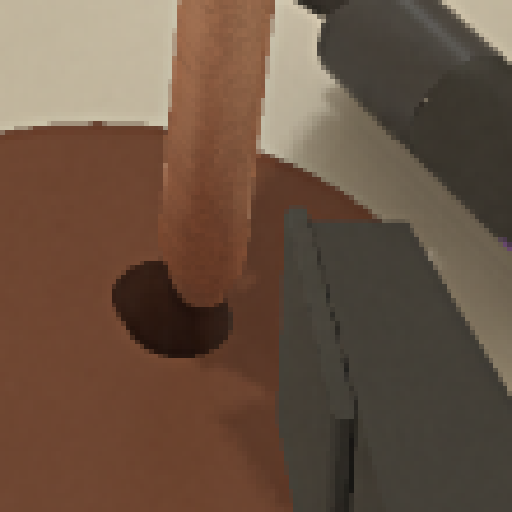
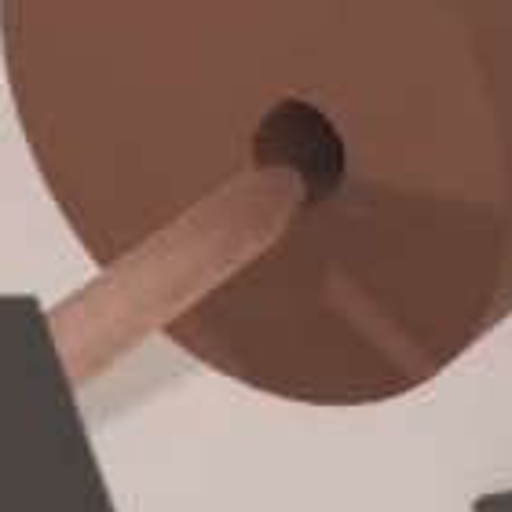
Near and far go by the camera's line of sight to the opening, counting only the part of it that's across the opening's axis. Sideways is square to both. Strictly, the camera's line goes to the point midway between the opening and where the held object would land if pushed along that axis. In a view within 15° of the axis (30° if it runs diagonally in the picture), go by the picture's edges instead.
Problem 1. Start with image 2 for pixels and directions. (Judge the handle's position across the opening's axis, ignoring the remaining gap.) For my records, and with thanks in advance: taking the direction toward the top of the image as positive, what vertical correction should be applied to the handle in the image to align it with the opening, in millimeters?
+1.8 mm

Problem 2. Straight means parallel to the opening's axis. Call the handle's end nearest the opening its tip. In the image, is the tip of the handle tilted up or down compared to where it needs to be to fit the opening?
up
